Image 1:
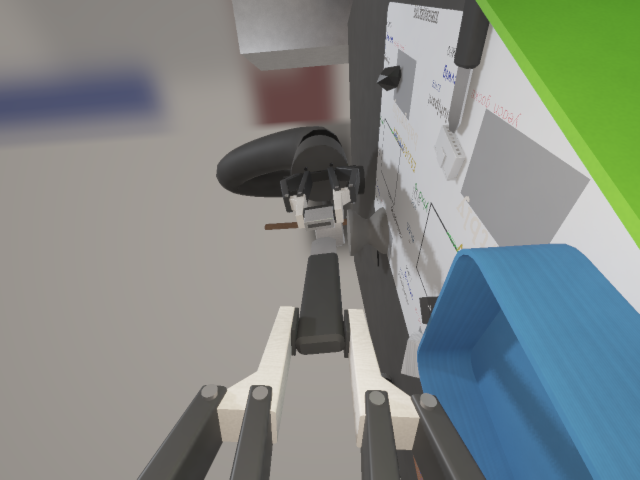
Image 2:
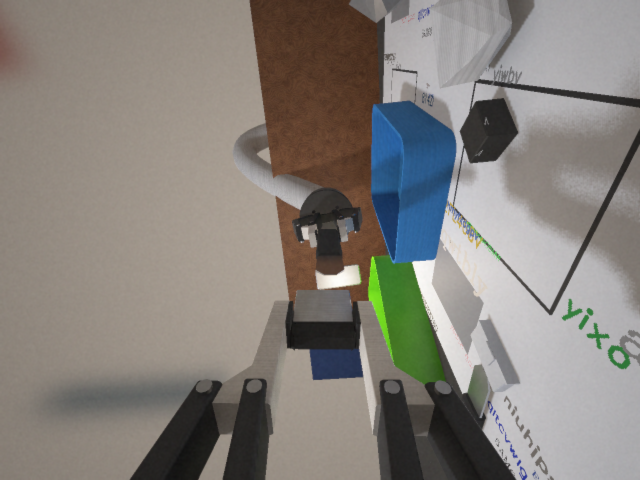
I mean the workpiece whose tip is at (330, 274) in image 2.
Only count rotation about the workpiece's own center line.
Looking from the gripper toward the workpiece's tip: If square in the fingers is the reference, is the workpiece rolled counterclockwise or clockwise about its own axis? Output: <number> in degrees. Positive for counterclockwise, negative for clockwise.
+10
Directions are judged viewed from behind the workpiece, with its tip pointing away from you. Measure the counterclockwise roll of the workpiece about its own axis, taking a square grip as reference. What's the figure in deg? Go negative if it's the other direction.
+10
